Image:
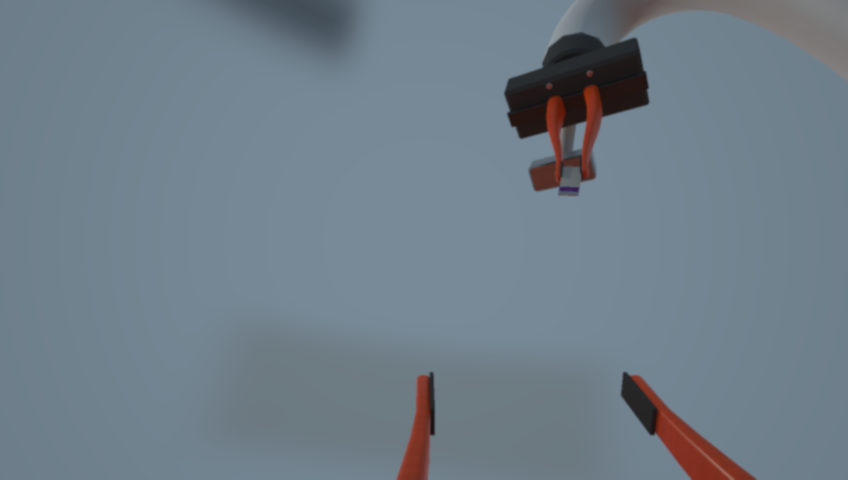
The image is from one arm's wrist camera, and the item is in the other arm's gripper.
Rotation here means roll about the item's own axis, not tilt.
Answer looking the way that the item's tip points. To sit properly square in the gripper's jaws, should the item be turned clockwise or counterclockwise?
clockwise
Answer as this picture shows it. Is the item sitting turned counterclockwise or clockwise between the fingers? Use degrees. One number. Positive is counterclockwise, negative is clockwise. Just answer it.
-15
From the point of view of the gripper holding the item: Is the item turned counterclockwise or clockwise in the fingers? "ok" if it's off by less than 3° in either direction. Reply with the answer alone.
counterclockwise
